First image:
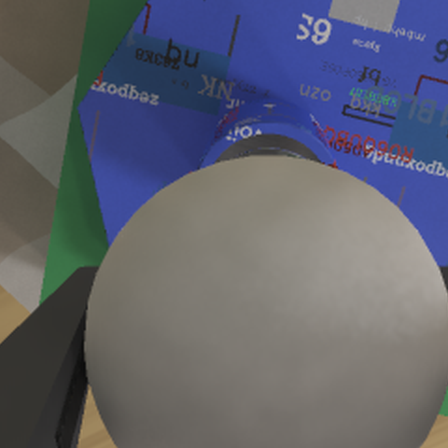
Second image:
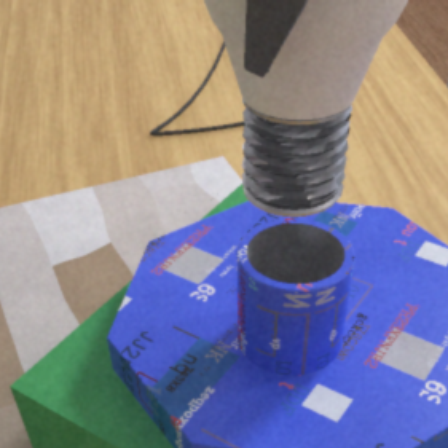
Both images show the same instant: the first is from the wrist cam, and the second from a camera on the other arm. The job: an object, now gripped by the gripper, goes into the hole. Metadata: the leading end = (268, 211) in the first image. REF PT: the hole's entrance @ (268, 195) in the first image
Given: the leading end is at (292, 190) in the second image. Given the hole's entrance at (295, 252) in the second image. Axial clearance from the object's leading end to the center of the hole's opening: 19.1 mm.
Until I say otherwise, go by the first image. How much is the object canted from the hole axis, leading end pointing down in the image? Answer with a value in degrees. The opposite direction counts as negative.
0.0
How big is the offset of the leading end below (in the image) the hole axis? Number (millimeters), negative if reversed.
-2.1
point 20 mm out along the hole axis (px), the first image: (267, 223)
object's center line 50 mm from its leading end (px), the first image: (268, 321)
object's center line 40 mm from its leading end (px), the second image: (302, 28)
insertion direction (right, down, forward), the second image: [0.02, 0.68, 0.73]
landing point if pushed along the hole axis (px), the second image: (288, 250)
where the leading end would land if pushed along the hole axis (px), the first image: (268, 186)
